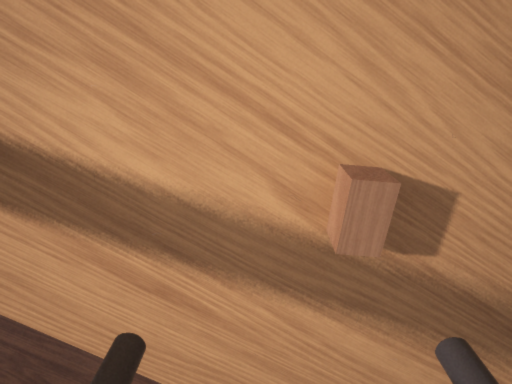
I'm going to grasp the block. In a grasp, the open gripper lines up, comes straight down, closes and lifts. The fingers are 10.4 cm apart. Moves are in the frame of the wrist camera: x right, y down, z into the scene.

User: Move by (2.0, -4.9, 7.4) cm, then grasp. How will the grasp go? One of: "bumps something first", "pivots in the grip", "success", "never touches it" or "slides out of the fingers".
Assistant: success
